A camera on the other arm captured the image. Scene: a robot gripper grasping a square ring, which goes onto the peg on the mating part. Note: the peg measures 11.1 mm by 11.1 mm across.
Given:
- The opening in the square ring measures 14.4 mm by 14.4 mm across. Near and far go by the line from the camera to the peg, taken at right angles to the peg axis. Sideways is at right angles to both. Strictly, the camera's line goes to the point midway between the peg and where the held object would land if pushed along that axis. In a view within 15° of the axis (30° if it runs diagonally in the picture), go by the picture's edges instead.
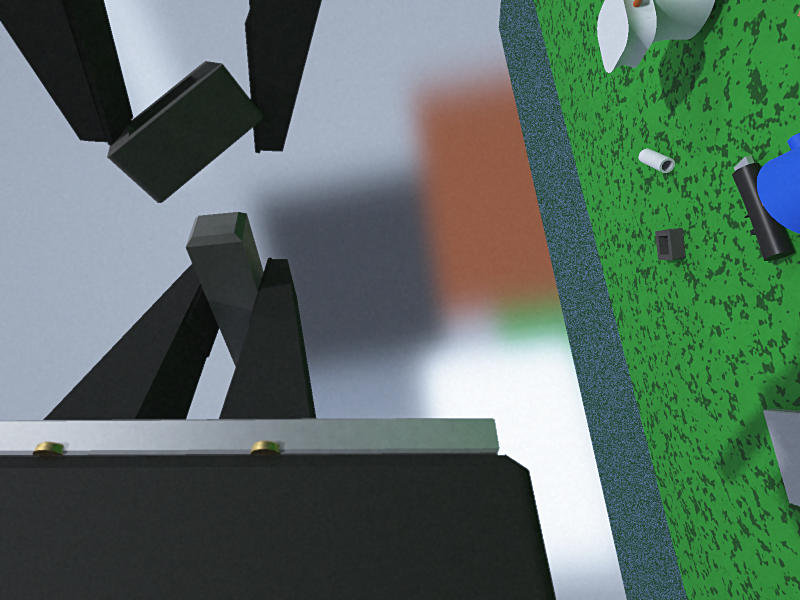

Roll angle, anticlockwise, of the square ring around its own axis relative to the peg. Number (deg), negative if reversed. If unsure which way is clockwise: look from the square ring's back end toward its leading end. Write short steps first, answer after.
Across its leading end, its midline runs from (156, 189) to (251, 110)
Matched to the peg, that would run from (158, 181) to (252, 115)
So it's rolled about 22° anticlockwise
=> 22
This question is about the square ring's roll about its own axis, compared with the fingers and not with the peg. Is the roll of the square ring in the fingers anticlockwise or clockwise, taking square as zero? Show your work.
Across its leading end, its midline runs from (156, 189) to (251, 110)
Square in the fingers, that would run from (158, 181) to (253, 115)
So it's rolled about 20° anticlockwise
=> Anticlockwise
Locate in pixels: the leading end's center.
(204, 149)
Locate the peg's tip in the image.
(215, 224)
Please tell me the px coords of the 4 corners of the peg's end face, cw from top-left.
(198, 215), (238, 211), (233, 232), (191, 237)
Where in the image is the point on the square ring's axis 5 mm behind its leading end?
(183, 126)
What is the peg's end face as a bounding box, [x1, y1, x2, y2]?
[191, 211, 238, 237]
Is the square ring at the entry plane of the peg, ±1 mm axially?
No
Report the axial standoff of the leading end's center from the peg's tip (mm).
16.0
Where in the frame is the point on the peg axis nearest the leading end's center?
(190, 150)
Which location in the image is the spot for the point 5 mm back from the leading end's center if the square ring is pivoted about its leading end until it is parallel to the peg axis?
(195, 122)
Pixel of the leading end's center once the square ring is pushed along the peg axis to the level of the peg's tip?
(228, 223)
